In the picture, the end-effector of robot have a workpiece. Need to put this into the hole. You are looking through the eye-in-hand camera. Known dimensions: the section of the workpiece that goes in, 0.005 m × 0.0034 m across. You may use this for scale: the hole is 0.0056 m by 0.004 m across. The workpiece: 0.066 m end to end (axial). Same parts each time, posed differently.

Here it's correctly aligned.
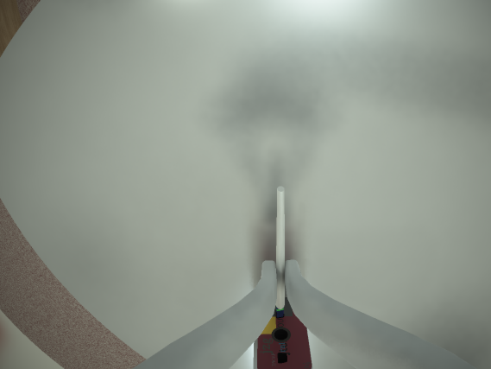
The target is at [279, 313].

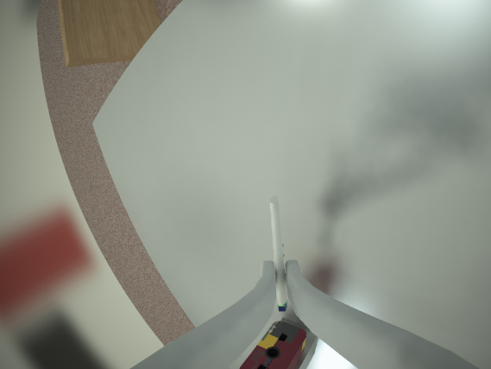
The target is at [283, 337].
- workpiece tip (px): [283, 308]

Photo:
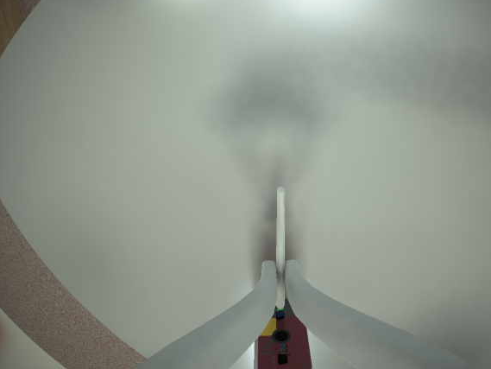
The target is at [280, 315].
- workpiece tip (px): [279, 313]

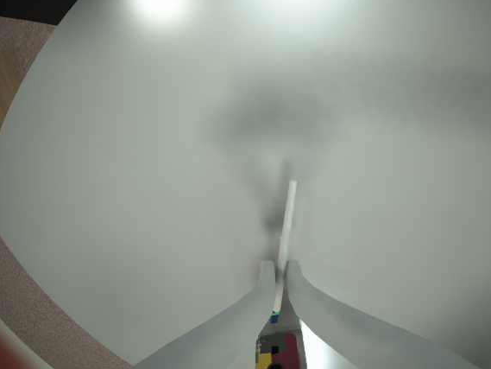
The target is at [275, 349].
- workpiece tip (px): [273, 320]

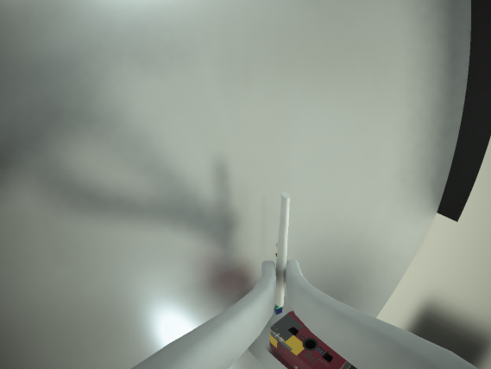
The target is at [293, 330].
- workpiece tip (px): [277, 310]

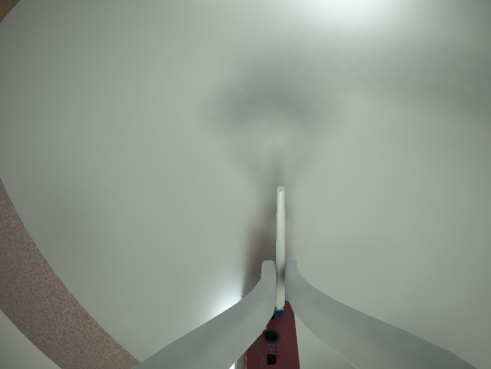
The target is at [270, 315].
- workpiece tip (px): [279, 313]

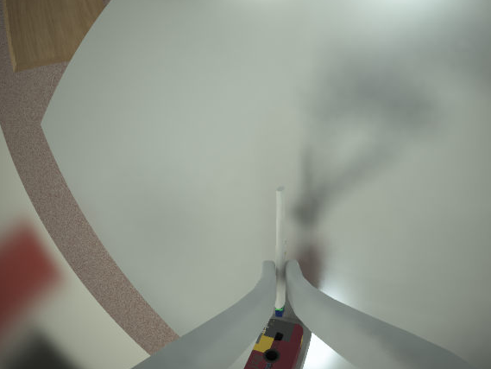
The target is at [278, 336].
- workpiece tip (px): [279, 313]
